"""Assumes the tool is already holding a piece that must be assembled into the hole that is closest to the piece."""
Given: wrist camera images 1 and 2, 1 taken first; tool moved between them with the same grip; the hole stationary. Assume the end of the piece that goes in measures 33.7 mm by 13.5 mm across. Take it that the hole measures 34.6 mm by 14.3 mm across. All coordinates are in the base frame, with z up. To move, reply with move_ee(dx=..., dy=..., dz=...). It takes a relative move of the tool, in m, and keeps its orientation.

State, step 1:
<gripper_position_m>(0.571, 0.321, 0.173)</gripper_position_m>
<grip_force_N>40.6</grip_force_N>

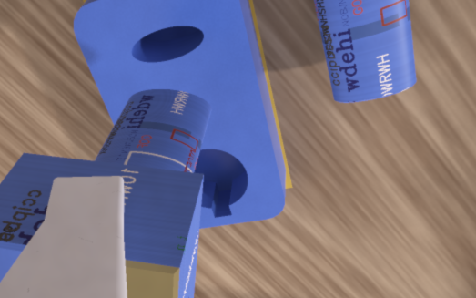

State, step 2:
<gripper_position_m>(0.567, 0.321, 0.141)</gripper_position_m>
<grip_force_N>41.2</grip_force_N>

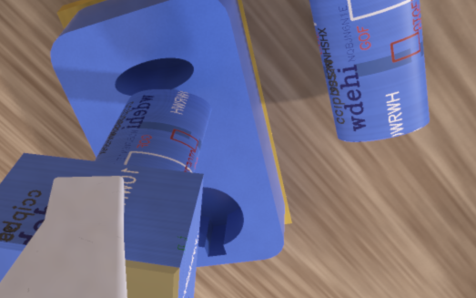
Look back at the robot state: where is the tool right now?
(0.567, 0.321, 0.141)

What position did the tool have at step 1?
(0.571, 0.321, 0.173)

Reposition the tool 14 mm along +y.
move_ee(dx=0.000, dy=0.014, dz=0.000)
